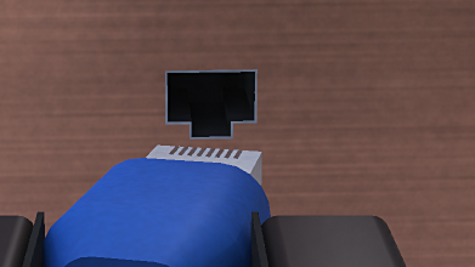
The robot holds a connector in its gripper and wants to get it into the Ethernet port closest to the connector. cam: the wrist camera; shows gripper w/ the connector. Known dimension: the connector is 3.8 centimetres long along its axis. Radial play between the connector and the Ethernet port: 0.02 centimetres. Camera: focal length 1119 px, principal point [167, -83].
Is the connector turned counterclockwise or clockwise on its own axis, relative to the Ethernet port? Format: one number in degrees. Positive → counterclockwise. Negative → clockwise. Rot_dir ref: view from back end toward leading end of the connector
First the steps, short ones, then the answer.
Across its leading end, its midline runs from [157, 174] to [261, 181]
Matched to the Ethernet port, that would run from [157, 174] to [261, 180]
So it's rolled about 0°
=> 0

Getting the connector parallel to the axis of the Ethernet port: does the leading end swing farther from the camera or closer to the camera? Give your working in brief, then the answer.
Leading end at [209, 177]
20 mm back along its center line: [171, 233]
If it were straight, that would be at [222, 260]
The difference has a component of 32.7 px closer to the camera
At about 10.22 px/mm, that's 32.7 / 10.22 = 3.2 mm
Its back end leans asin(3.2 / 20) = 9° that way, so its leading end points farther from the camera
=> closer

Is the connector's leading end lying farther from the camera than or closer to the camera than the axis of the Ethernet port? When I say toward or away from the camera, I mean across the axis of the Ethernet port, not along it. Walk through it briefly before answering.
Leading end at [209, 177], Ethernet port at [211, 96]
Gap along the axis ≈ 31.3 mm
Pushed straight in, it lands at [194, 90]
Its miss has a component of 9.5 px closer to the camera
Scale that way ≈ 7.0 px/mm
Offset = 9.5 / 7.0 = 1.4 mm
=> closer

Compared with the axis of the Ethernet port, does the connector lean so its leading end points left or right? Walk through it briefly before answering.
Leading end at [209, 177]
20 mm back along its center line: [171, 233]
If it were straight, that would be at [222, 260]
The difference has a component of 45.4 px left
At about 10.86 px/mm, that's 45.4 / 10.86 = 4.2 mm
Its back end leans asin(4.2 / 20) = 12° that way, so its leading end points right
=> right
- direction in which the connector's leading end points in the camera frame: [0.21, -0.03, 0.98]
